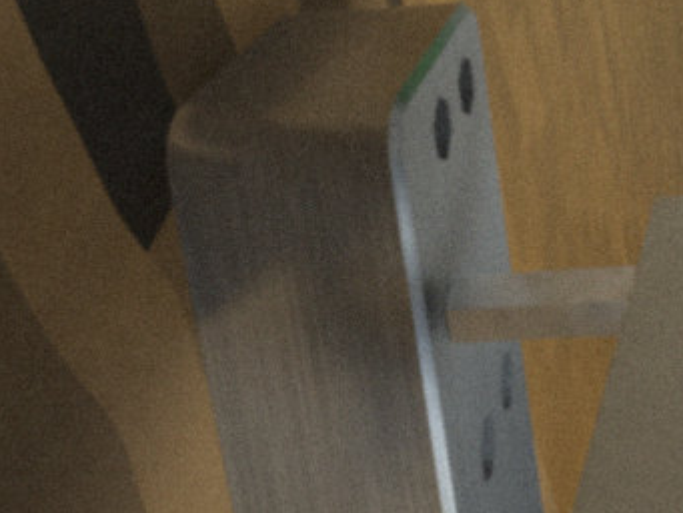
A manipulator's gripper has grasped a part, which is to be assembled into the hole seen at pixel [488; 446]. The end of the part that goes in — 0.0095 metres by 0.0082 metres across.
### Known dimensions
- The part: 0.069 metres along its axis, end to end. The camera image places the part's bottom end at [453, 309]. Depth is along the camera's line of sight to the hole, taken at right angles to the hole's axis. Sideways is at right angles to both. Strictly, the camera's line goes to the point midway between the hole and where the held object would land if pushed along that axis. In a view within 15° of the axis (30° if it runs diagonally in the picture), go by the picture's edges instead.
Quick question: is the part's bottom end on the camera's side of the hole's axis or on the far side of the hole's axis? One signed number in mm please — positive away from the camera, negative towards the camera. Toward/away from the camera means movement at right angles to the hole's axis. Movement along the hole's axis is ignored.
-28
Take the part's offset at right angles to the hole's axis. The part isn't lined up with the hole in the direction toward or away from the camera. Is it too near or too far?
Too near
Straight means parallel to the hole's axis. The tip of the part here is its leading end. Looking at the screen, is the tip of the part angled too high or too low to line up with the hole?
Too low
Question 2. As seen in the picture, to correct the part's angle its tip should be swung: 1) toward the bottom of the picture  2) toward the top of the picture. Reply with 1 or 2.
2
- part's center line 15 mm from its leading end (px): [560, 303]
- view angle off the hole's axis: 76 degrees
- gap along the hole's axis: 2 mm
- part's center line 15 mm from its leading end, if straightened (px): [562, 307]
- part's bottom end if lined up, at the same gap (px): [498, 446]
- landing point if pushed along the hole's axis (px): [442, 309]
